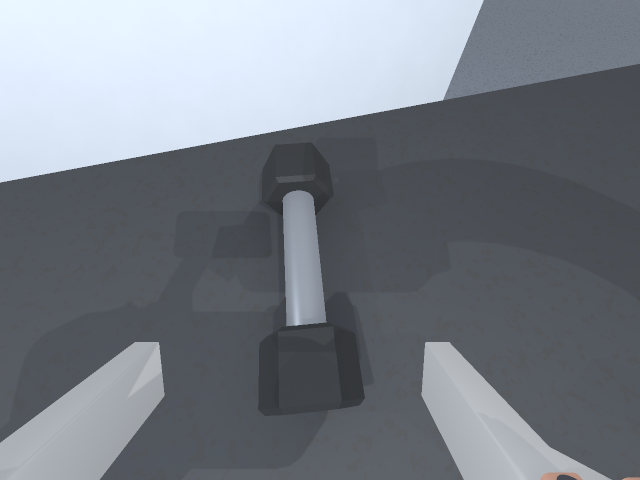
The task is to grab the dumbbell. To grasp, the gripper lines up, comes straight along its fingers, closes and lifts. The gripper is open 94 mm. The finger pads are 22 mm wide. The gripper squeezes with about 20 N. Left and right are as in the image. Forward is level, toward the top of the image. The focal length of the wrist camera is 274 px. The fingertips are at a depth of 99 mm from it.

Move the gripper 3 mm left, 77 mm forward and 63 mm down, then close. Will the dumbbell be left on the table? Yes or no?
No

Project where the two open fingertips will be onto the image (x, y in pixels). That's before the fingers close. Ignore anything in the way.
[234, 257] and [369, 256]

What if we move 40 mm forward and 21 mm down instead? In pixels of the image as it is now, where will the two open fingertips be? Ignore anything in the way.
[205, 286] and [394, 286]

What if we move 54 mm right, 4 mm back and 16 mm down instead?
[313, 385] and [547, 385]

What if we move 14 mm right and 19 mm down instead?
[217, 374] and [442, 374]

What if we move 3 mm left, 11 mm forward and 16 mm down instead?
[181, 346] and [400, 346]
